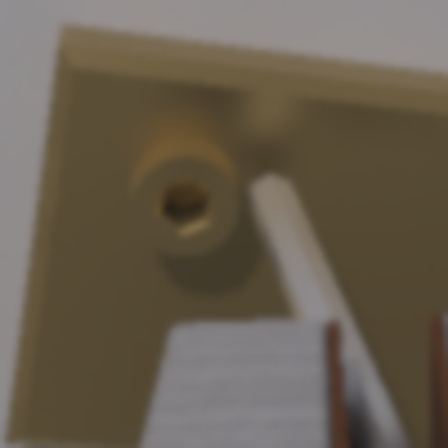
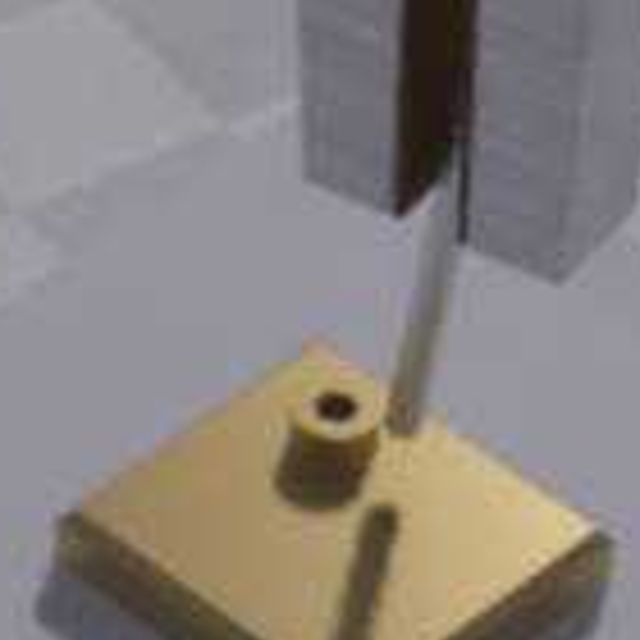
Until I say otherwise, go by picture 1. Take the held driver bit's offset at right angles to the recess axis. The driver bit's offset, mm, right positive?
6.1 mm
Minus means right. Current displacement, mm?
-6.1 mm
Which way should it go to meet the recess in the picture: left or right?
Left
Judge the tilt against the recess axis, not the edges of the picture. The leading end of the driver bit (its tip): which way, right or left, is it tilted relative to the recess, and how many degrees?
Left, 7°
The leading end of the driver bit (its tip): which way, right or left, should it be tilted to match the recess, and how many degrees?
Right, 7°
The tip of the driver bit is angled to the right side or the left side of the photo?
It is angled to the left side.
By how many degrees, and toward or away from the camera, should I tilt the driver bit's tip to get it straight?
3 degrees, away from the camera.
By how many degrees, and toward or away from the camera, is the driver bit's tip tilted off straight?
3 degrees, toward the camera.
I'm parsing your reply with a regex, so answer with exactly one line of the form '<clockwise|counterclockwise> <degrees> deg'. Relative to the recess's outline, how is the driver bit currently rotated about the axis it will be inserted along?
counterclockwise 10 deg
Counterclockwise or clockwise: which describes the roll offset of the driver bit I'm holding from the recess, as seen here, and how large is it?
Counterclockwise, 10°.
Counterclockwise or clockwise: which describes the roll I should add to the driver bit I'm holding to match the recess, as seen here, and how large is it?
Clockwise, 10°.
